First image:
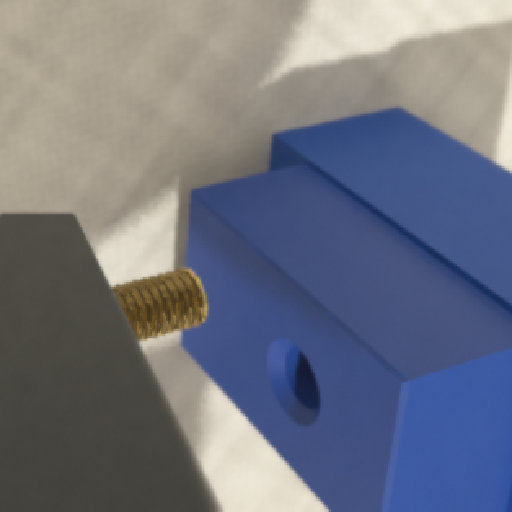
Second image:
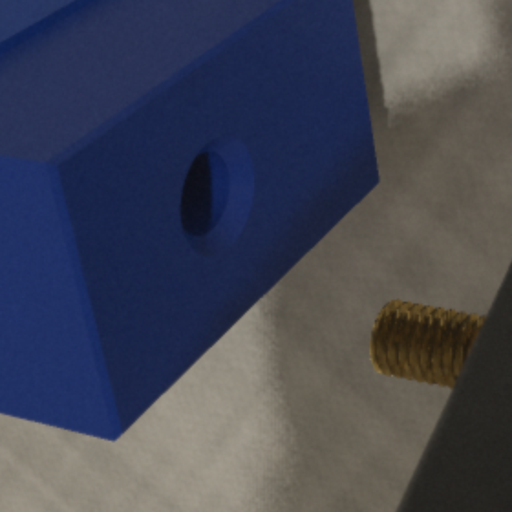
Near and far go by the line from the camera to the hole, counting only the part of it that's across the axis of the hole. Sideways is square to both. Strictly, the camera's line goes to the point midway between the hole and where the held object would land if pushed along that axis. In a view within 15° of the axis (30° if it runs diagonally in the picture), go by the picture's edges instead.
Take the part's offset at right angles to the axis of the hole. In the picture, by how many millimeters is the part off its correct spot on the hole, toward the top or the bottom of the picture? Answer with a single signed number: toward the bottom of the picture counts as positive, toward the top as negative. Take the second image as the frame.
+7 mm
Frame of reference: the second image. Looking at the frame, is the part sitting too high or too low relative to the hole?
Too low
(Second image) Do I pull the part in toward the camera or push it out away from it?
Pull it in toward the camera, 8 mm.
